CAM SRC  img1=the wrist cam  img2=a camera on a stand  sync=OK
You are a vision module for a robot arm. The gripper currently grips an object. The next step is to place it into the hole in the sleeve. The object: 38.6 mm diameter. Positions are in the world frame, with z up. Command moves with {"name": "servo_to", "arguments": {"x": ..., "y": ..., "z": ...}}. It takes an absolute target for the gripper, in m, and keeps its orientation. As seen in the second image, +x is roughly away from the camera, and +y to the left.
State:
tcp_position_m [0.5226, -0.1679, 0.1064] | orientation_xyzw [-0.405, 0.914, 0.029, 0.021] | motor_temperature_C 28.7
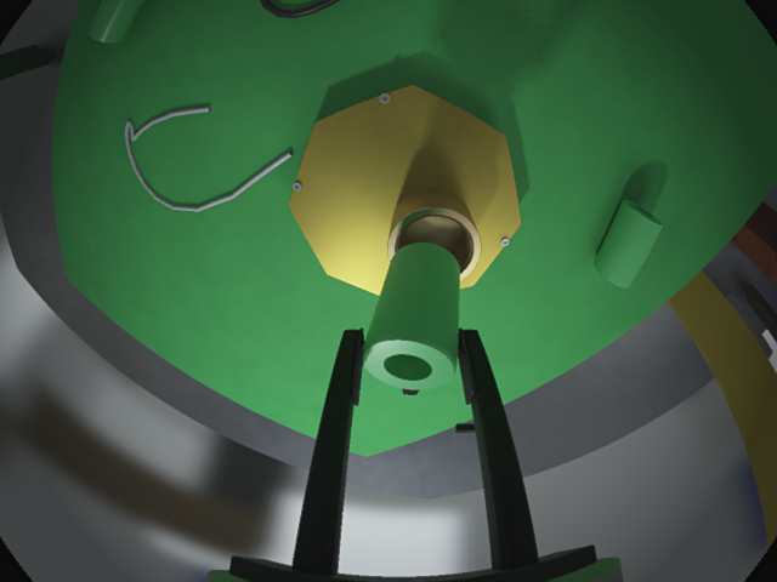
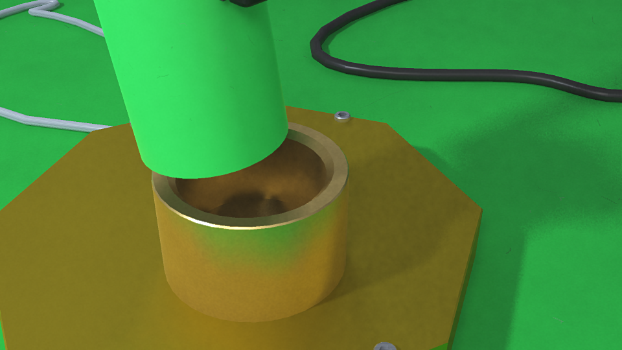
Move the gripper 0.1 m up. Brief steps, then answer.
Now at [0.5226, -0.1679, 0.1064]
Move by [0.0000, 0.0000, 0.1000]
x: 0.5226 + 0.0000 = 0.5226
y: -0.1679 + 0.0000 = -0.1679
z: 0.1064 + 0.1000 = 0.2064
So: {"name": "servo_to", "arguments": {"x": 0.5226, "y": -0.1679, "z": 0.2064}}
